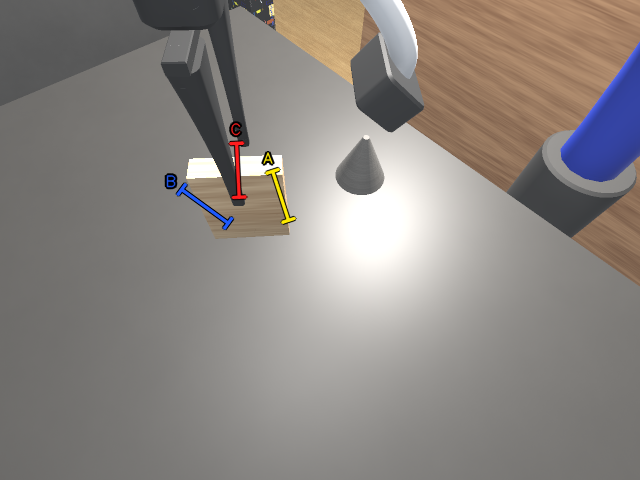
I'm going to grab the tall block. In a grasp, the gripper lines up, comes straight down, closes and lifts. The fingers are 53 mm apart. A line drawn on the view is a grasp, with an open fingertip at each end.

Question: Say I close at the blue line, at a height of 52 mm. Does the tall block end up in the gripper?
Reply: No.
